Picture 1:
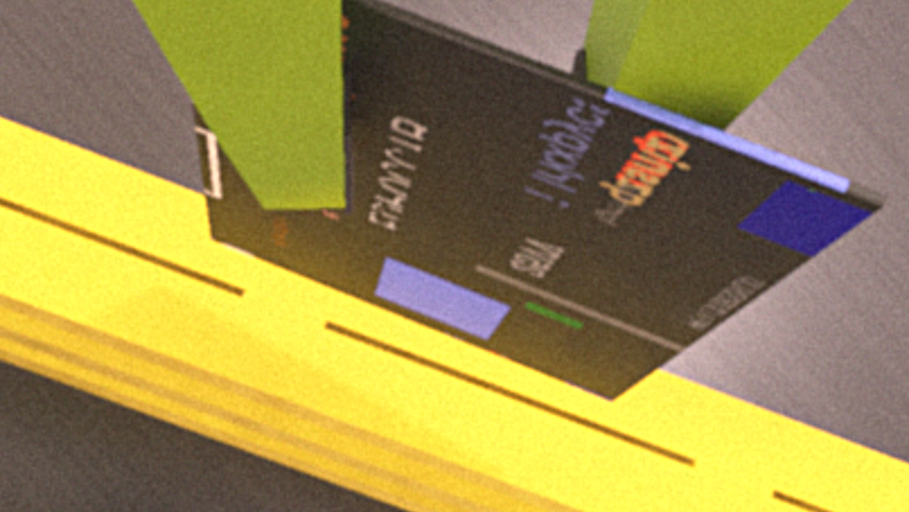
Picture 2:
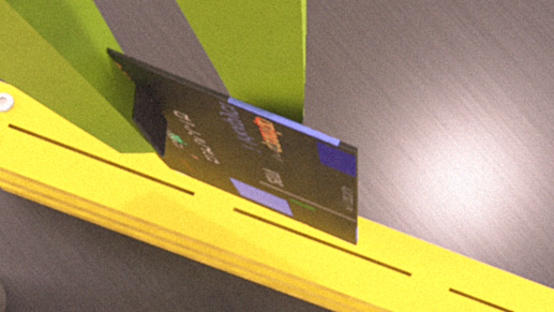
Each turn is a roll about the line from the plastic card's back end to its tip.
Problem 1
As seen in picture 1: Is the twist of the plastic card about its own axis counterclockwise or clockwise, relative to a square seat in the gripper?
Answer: clockwise
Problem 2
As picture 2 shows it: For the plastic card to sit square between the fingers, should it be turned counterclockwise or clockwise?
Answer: counterclockwise
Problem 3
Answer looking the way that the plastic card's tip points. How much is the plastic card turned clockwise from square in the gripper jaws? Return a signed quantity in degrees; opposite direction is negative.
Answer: 23
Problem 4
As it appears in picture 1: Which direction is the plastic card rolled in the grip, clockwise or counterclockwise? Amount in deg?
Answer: clockwise, 23 deg
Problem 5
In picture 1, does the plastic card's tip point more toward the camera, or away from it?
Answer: away
